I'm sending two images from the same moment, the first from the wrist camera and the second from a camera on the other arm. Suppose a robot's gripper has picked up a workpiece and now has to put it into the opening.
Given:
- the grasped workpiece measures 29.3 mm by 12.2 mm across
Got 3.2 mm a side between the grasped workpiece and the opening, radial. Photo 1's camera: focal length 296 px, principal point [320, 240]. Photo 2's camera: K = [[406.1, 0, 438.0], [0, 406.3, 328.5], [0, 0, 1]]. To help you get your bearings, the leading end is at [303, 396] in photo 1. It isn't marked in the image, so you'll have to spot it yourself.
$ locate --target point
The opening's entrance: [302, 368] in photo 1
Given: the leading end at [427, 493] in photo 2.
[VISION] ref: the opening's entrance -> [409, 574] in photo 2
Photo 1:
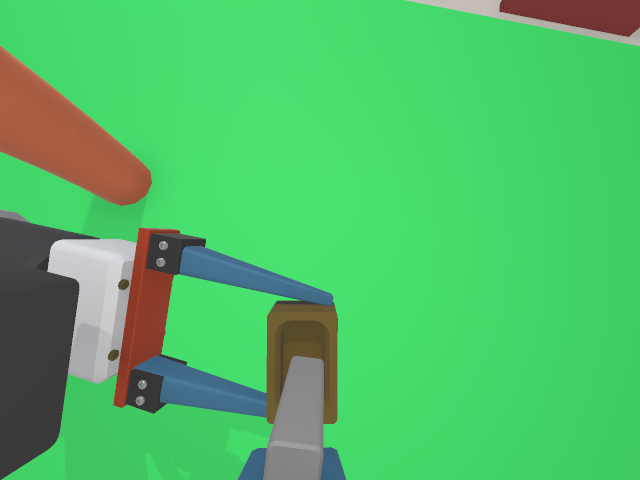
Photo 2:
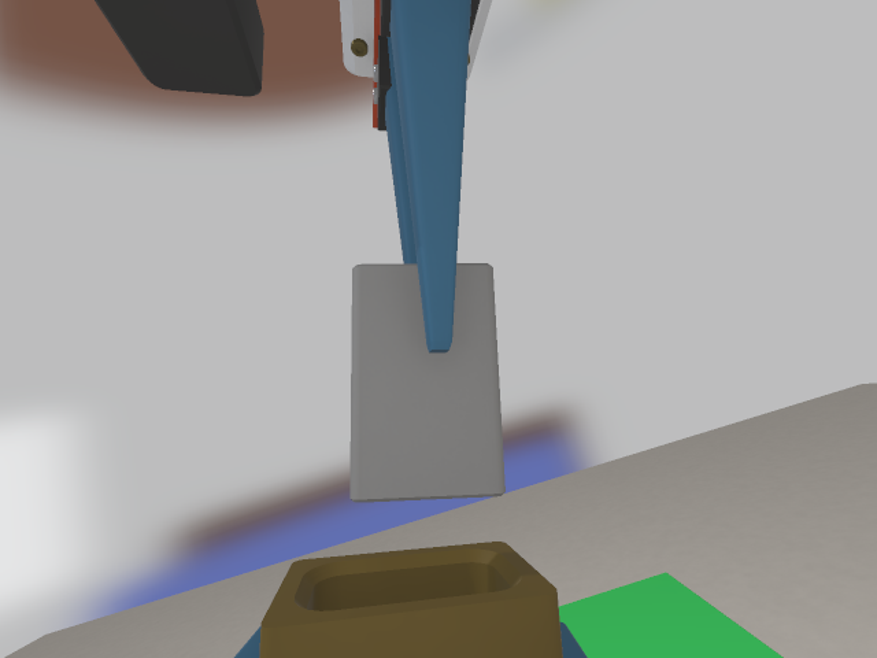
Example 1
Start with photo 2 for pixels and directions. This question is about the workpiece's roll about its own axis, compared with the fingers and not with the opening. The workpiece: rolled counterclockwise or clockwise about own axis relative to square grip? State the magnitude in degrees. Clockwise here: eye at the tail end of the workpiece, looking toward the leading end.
Clockwise, 6°

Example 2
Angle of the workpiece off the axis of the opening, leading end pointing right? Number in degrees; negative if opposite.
0

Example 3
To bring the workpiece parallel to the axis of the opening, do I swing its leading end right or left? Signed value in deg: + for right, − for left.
0

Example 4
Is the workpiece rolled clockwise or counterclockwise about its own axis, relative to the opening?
Clockwise

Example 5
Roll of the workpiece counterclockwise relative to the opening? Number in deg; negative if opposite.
-7

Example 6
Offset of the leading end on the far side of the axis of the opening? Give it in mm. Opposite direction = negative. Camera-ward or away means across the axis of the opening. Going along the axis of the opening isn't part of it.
2

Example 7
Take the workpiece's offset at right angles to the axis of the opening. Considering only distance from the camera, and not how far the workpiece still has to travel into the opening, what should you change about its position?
Move it closer to the camera
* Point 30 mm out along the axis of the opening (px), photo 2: [406, 410]
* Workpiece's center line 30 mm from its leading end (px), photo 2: [424, 343]
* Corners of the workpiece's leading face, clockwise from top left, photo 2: [360, 490], [492, 485], [503, 496], [352, 503]
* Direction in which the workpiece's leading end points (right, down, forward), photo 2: [0.03, 0.98, -0.18]
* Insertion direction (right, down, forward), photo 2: [0.04, 0.98, -0.21]
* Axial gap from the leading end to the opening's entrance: 14 mm
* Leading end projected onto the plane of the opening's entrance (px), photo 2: [430, 570]
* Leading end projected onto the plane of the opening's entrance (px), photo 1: [305, 378]

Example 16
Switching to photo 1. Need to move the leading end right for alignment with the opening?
No
